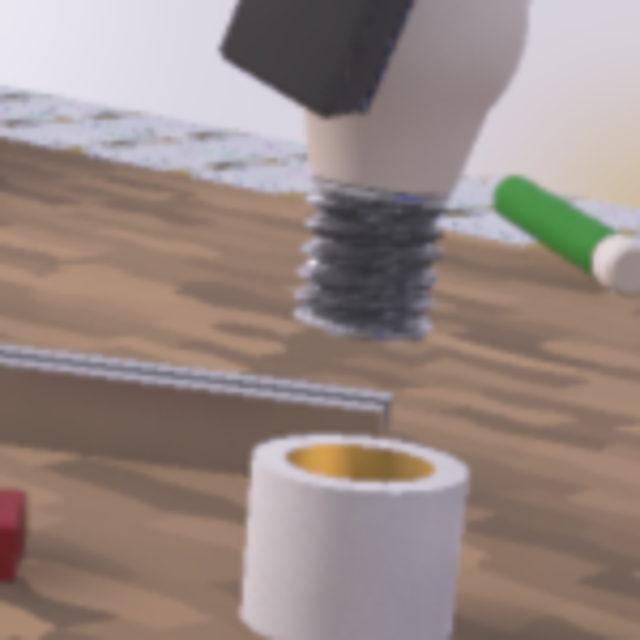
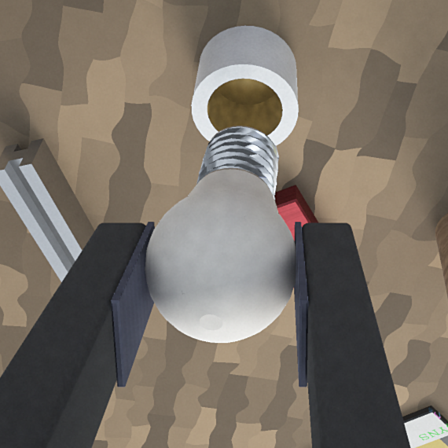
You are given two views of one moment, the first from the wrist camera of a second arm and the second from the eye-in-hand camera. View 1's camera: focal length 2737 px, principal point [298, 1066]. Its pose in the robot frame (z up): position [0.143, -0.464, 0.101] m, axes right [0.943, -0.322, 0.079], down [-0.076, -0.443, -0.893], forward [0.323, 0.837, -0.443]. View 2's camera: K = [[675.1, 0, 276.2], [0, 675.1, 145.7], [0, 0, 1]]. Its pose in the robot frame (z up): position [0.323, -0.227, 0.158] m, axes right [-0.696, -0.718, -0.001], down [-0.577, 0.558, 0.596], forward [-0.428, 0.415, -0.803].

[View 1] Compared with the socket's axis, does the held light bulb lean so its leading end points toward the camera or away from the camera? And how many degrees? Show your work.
If it were straight, the held light bulb would be seen about 79° from end-on
It's seen about 81° from end-on
Its back end leans 81 - 79 = 2° away from the camera, so its leading end points toward the camera
Answer: Toward, 2 deg

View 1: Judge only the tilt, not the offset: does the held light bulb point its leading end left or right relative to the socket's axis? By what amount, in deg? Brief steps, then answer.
Leading end at [360, 330]
30 mm back along its center line: [399, 64]
If it were straight, that would be at [384, 63]
The difference has a component of 15.0 px right
At about 8.76 px/mm, that's 15.0 / 8.76 = 1.7 mm
Its back end leans asin(1.7 / 30) = 3° that way, so its leading end points left
Answer: Left, 3 deg

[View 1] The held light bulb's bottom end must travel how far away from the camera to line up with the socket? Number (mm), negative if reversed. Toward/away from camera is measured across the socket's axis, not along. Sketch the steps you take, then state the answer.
View 1: leading end at [360, 330], socket at [360, 462]
View 2: leading end at [242, 154], socket at [244, 111]
Let g be the gap along the axis, d the offset away from view 1's camera, and s the offset to the right in view 1
s ≈ -1.4 mm
In view 1 it looks 15.4 mm out along the axis: 0.97 g + 0.24 d = 15.4
In view 2 it looks 0.1 mm across the axis (right is positive): -0.88 d - 0.47 s = 0.1
Solving: g = 15.7 mm, d = 0.6 mm
Answer: -0.6

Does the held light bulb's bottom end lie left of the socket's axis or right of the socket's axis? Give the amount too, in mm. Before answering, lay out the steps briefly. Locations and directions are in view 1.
Leading end at [360, 330], socket at [360, 462]
Gap along the axis ≈ 15.7 mm
Pushed straight in, it lands at [349, 460]
Its miss has a component of 11.8 px left
Scale that way ≈ 8.25 px/mm
Offset = 11.8 / 8.25 = 1.4 mm
Answer: Left, 1.4 mm

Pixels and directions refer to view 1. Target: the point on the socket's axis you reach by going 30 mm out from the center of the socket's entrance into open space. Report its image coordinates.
[383, 207]

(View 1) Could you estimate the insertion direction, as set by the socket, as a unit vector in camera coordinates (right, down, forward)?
[-0.08, 0.89, 0.44]

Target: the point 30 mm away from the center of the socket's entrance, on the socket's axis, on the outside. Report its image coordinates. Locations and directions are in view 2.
[239, 190]

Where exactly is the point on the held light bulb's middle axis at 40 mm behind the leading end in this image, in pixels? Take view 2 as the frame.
[218, 283]

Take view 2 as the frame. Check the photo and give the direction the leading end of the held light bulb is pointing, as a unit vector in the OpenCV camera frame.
[0.07, -0.57, 0.82]

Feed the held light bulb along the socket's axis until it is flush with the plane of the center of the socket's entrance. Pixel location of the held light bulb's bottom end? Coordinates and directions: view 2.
[244, 116]
